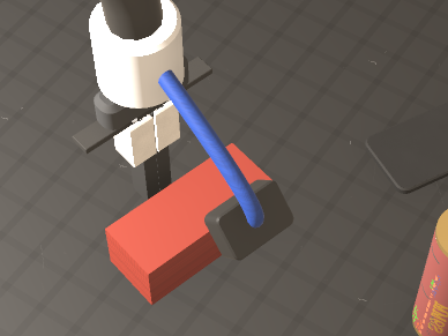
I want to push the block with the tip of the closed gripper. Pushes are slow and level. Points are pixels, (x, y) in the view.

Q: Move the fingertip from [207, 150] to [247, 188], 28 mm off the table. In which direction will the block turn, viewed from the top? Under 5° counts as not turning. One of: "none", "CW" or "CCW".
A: CW
